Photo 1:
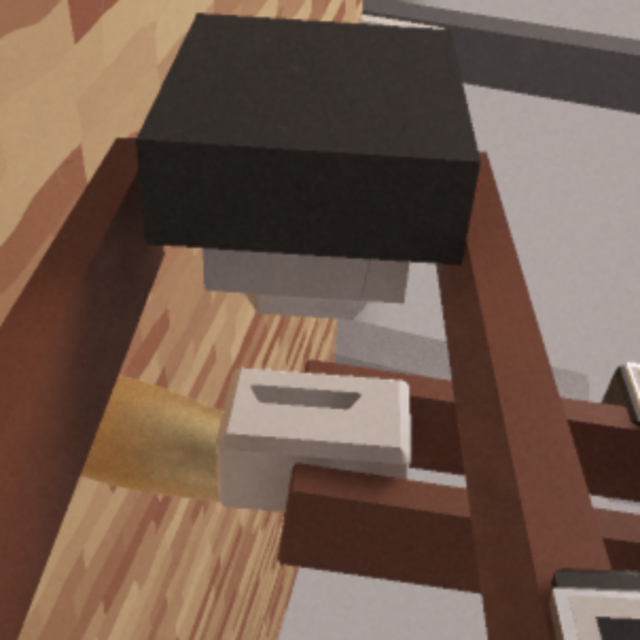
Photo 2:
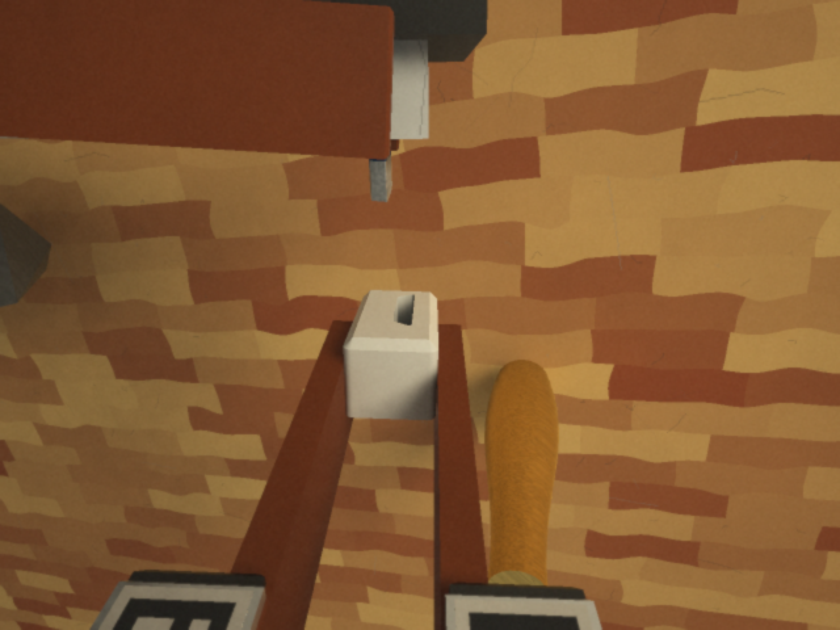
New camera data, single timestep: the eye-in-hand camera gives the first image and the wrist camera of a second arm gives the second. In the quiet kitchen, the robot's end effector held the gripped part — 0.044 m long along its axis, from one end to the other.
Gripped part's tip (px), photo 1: [305, 309]
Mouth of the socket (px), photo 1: [305, 397]
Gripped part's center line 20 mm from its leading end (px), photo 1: [310, 215]
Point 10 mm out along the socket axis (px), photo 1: [306, 359]
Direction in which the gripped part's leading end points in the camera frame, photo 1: [-0.05, 0.85, 0.53]
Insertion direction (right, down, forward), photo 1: [-0.04, 0.87, 0.49]
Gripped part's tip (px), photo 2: [382, 194]
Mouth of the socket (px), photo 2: [404, 308]
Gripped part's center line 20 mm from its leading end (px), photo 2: [377, 97]
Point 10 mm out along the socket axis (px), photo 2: [405, 268]
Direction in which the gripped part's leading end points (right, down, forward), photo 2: [0.01, 0.93, 0.38]
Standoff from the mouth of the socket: 27 mm
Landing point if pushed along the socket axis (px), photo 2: [382, 307]
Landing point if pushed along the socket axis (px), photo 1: [302, 419]
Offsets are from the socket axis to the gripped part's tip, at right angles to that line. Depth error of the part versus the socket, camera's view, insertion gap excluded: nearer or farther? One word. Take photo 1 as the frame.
nearer
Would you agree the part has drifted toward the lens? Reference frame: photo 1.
Yes
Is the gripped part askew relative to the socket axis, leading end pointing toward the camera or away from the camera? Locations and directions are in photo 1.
Away
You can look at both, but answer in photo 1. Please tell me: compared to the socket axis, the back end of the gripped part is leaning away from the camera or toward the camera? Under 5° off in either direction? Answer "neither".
neither
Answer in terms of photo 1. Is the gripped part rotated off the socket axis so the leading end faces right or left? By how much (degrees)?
1° left
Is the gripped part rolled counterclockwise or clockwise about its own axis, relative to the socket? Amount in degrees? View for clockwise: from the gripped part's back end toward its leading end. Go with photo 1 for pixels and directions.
2° counterclockwise
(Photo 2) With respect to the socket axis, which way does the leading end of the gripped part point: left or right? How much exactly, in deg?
2° right
